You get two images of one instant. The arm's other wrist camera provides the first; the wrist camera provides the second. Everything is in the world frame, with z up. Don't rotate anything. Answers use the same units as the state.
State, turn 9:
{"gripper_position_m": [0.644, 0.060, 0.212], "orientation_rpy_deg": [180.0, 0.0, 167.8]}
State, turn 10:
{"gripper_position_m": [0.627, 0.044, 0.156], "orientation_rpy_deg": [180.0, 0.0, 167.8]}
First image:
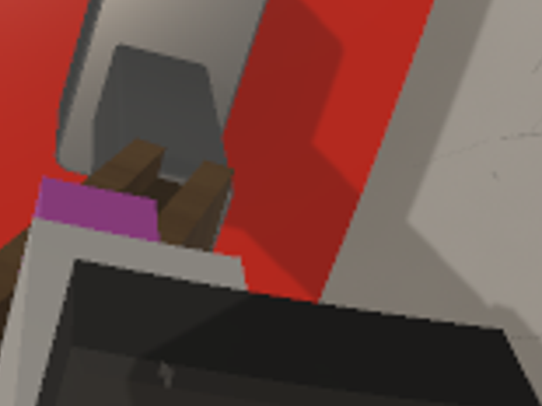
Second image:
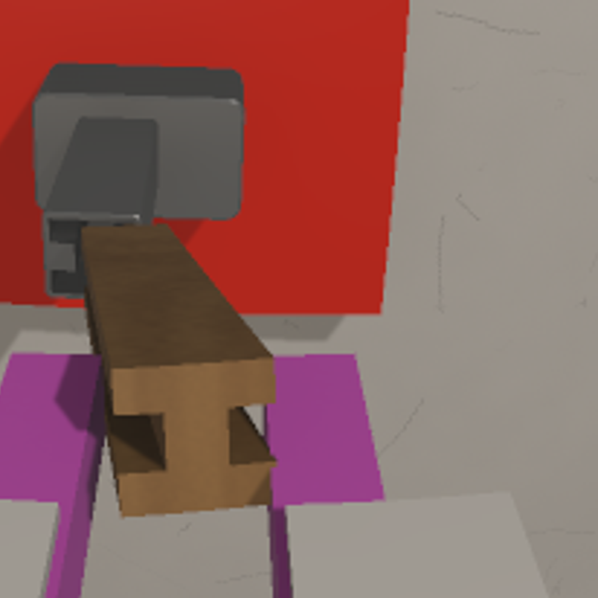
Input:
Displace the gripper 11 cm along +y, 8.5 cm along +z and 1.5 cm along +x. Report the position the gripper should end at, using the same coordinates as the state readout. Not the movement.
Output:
[0.642, 0.154, 0.241]
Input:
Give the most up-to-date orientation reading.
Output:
[180.0, 0.0, 167.8]
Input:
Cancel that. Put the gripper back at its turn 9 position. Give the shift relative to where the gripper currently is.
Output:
[0.017, 0.016, 0.056]
